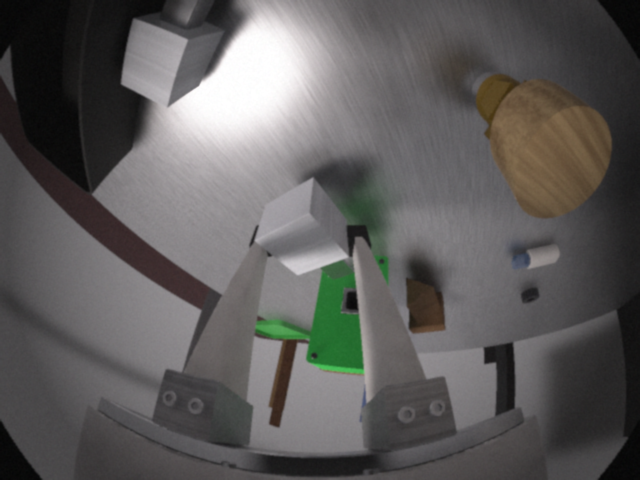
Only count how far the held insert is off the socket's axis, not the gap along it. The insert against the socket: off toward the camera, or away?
away
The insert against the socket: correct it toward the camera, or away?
toward the camera
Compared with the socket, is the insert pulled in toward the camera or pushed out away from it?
Pushed out
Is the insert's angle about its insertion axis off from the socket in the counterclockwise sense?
Yes.
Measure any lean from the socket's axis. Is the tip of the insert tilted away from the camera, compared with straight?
No
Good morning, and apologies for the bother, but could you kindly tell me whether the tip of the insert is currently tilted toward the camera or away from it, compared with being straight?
Toward
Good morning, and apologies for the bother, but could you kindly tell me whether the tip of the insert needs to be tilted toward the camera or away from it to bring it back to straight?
Away
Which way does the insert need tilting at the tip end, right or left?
Left
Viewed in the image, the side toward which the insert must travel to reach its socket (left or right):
Right
